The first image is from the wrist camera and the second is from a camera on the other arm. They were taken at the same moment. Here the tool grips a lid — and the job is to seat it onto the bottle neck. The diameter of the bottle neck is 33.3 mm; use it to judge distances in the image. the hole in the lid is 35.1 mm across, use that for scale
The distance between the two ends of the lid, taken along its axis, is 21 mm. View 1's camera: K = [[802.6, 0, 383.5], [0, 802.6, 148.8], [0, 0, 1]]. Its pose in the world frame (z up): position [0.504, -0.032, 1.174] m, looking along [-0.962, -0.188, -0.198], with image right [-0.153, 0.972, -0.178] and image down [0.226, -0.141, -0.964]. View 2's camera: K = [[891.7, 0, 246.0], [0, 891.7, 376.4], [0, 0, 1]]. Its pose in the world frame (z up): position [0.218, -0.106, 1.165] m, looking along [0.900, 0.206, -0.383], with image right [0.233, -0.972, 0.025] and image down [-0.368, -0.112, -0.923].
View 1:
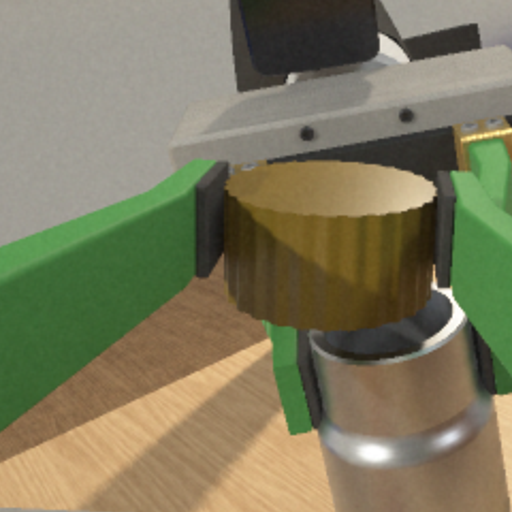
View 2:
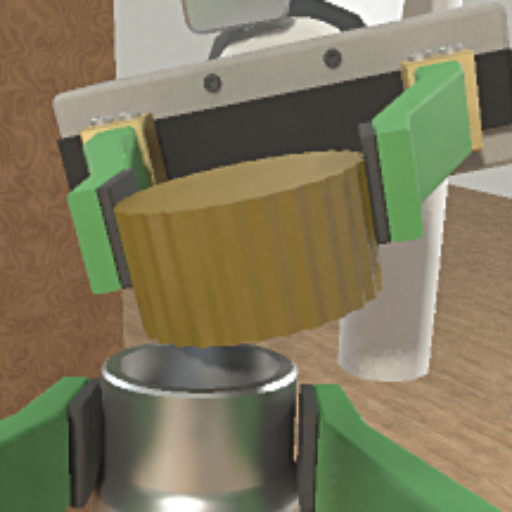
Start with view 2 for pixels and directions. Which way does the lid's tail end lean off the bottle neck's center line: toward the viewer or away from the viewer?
Toward
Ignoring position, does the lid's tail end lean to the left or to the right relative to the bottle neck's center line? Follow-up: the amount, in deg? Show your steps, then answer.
Leading end at (262, 302)
20 mm back along its center line: (238, 185)
If it were straight, that would be at (265, 181)
The difference has a component of 27.0 px to the left
At about 6.17 px/mm, that's 27.0 / 6.17 = 4.4 mm
Its tail end leans asin(4.4 / 20) = 13° that way, so its leading end points to the right
Answer: 13 degrees left
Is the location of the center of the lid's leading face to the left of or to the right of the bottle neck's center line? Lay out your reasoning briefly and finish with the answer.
Leading end at (262, 302), bottle neck at (199, 363)
Gap along the axis ≈ 10.3 mm
Pushed straight on, it lands at (260, 361)
Its miss has a component of 60.8 px to the right
Scale that way ≈ 5.84 px/mm
Offset = 60.8 / 5.84 = 10.4 mm
Answer: Right
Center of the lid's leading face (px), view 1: (328, 286)
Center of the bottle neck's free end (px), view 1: (387, 316)
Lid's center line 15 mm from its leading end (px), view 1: (331, 214)
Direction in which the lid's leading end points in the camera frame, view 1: [-0.05, 0.98, 0.21]
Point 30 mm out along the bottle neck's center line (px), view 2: (201, 183)
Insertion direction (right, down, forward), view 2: [-0.02, 0.96, 0.30]
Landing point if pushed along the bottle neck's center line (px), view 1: (338, 332)
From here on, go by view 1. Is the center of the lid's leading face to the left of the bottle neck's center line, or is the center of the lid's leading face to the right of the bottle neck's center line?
Left
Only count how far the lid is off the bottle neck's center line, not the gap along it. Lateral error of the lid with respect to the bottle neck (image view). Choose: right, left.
Left
